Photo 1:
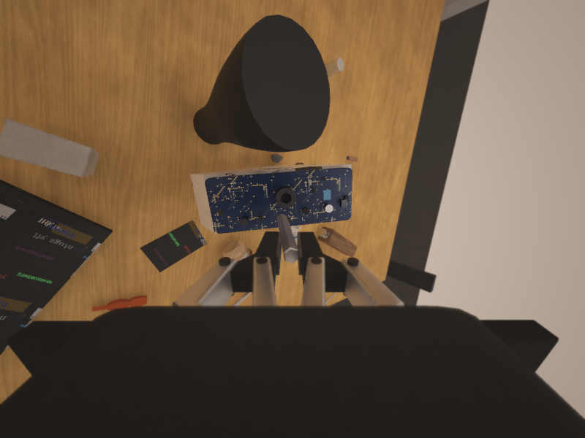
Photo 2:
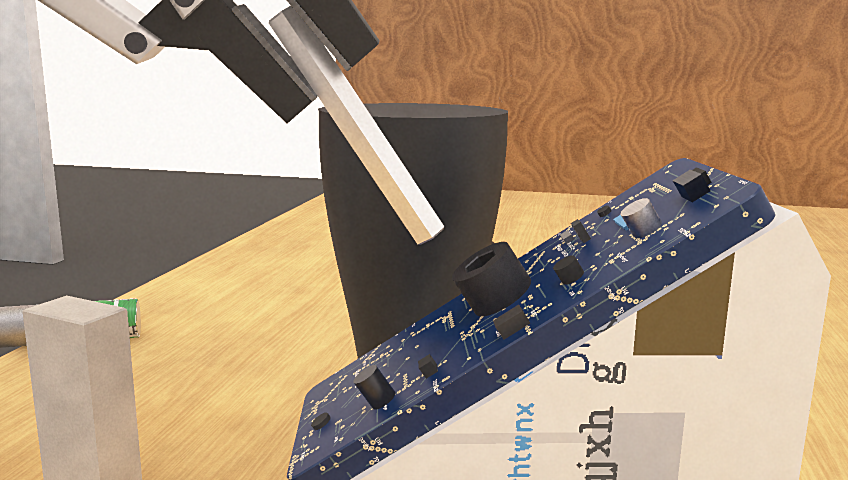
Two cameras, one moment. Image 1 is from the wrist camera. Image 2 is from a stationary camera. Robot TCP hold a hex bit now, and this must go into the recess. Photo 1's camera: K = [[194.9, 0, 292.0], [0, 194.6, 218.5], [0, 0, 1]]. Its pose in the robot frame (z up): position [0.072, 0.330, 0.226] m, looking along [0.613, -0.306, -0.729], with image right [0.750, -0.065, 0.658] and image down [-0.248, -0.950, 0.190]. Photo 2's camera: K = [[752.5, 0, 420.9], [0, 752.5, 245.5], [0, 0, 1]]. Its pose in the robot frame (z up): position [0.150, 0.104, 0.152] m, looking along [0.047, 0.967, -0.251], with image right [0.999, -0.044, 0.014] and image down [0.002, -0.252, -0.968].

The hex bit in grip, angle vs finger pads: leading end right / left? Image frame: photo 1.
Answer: Left
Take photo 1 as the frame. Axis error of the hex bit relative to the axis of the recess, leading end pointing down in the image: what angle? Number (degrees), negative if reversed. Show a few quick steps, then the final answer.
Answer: Leading end at (281, 218)
50 mm back along its center line: (288, 245)
If it were straight, that would be at (288, 245)
The difference has a component of 0.0 px down in the image
At about 1.66 px/mm, that's 0.0 / 1.66 = 0.0 mm
Its back end leans asin(0.0 / 50) = 0° that way
Answer: 0
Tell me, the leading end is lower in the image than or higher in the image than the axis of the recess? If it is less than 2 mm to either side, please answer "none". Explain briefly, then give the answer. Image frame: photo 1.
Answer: Leading end at (281, 218), recess at (286, 198)
Gap along the axis ≈ 16.1 mm
Pushed straight in, it lands at (280, 213)
Its miss has a component of 14.8 px down in the image
Scale that way ≈ 1.13 px/mm
Offset = 14.8 / 1.13 = 13.1 mm
Answer: Lower
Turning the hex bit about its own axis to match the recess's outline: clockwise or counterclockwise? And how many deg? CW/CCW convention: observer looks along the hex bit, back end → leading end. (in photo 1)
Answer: 6° clockwise
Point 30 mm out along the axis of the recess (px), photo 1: (290, 206)
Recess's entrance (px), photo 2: (479, 261)
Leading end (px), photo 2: (430, 235)
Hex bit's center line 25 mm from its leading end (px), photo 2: (374, 150)
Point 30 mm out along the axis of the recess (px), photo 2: (418, 167)
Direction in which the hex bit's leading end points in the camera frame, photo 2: [0.54, 0.81, 0.23]
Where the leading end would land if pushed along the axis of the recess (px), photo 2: (465, 287)
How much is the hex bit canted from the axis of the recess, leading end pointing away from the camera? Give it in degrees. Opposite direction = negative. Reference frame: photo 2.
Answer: 0
